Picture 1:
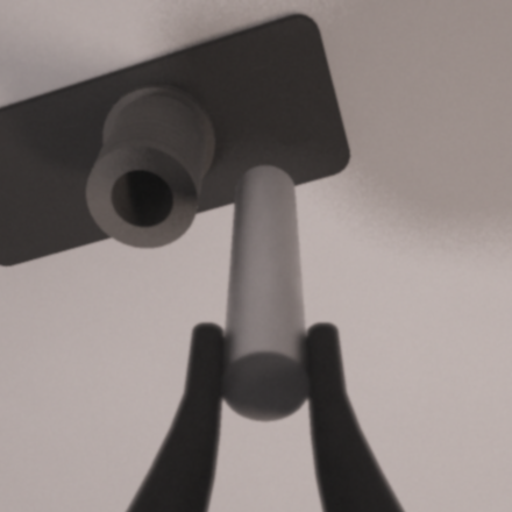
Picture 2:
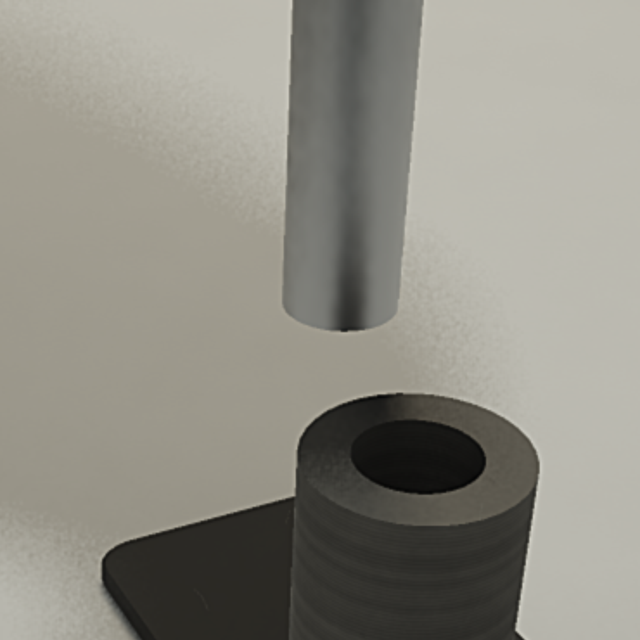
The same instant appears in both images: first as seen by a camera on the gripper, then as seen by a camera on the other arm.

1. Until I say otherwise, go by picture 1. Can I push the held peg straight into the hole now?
No. Shift the held peg 27.1 mm left and 7.7 mm farther from the camera. Then push it straight in.
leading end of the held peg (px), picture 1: (265, 194)
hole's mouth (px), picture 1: (142, 199)
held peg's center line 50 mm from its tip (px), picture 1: (265, 316)
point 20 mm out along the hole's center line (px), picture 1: (130, 240)
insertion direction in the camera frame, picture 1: [0.00, -0.58, 0.82]
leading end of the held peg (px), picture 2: (340, 303)
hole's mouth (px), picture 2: (418, 455)
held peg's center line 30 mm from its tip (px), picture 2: (355, 46)
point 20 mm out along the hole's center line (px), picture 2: (434, 283)
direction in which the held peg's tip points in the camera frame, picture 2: [-0.02, 0.78, 0.63]
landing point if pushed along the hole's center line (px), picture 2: (338, 327)
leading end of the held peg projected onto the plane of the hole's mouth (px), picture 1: (265, 188)
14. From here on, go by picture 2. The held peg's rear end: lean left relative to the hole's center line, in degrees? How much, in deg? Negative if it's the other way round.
0.0
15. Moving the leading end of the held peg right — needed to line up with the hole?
yes
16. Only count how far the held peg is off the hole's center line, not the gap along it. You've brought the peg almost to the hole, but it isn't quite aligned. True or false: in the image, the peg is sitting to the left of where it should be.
True
